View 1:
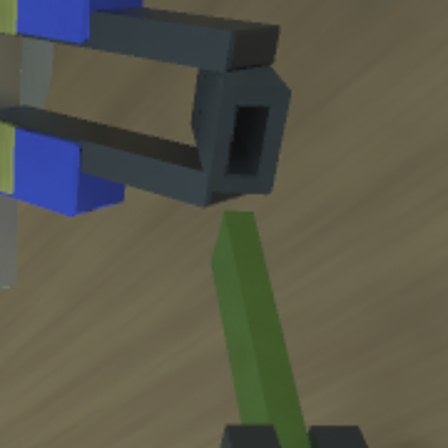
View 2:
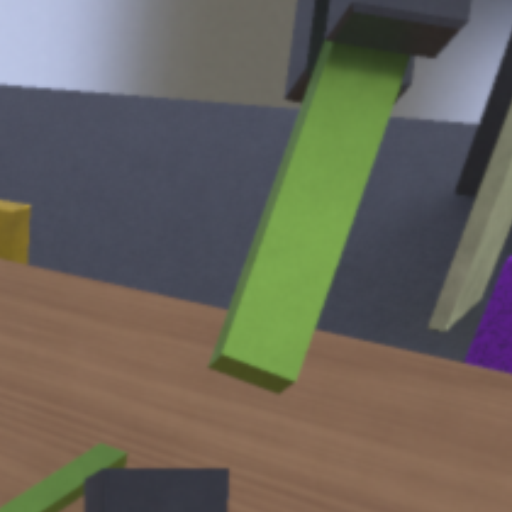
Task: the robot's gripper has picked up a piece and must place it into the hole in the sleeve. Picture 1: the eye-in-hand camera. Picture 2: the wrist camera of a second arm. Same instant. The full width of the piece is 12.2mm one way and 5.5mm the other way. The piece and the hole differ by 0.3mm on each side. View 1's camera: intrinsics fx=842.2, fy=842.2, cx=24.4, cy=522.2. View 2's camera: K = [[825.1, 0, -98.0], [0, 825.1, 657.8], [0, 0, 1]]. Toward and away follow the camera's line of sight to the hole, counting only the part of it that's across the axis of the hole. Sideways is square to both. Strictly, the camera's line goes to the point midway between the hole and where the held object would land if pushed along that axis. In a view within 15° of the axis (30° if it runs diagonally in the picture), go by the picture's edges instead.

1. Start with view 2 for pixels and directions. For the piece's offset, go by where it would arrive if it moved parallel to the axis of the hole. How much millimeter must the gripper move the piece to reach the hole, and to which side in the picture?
14.1 mm to the left
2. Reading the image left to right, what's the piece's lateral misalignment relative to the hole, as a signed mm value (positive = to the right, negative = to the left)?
+14.1 mm
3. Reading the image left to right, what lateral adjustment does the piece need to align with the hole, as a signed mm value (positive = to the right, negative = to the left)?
-14.1 mm
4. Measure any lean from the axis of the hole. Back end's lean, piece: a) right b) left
a
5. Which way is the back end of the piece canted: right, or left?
It's canted right.
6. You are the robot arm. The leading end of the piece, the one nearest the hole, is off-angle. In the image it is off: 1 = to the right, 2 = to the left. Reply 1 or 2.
2
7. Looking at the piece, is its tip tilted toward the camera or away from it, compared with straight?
toward
